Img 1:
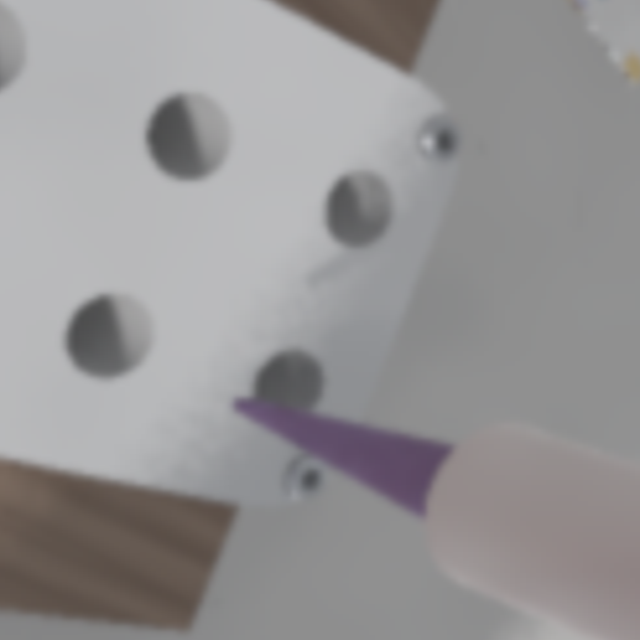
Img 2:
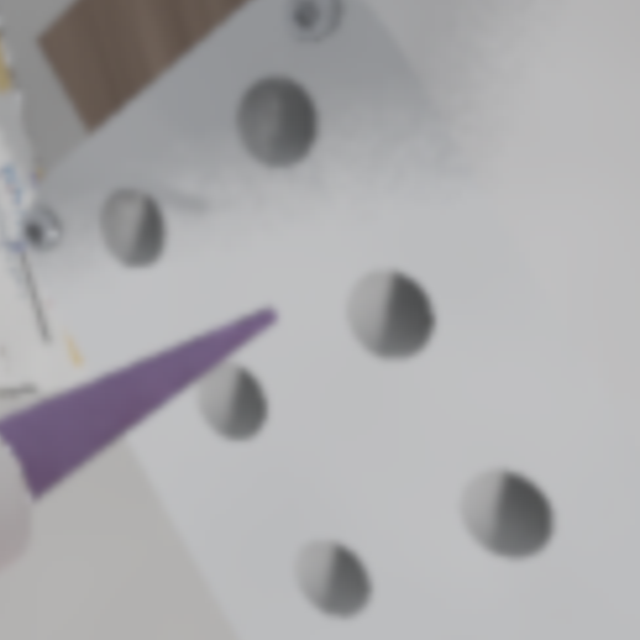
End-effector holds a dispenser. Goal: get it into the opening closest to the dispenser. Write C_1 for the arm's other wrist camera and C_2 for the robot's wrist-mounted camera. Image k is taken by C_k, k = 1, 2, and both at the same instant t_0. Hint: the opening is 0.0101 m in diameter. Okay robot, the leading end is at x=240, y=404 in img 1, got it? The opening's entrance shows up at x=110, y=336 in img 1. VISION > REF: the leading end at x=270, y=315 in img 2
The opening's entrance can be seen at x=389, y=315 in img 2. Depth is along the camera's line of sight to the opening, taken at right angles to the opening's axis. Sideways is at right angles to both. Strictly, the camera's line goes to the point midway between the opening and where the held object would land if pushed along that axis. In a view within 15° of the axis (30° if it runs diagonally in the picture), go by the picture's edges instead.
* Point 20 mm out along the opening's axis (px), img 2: x=273, y=373
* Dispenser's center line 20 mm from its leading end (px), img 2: x=138, y=390
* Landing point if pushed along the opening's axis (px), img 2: x=374, y=266
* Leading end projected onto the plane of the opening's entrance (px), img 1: x=148, y=360
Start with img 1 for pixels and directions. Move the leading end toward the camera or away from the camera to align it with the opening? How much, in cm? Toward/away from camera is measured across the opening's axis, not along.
0.55 cm toward
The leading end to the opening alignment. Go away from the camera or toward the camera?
Toward
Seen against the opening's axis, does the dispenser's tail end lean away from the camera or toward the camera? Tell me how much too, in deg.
3 degrees toward
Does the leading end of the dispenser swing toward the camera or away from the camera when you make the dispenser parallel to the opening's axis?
Toward
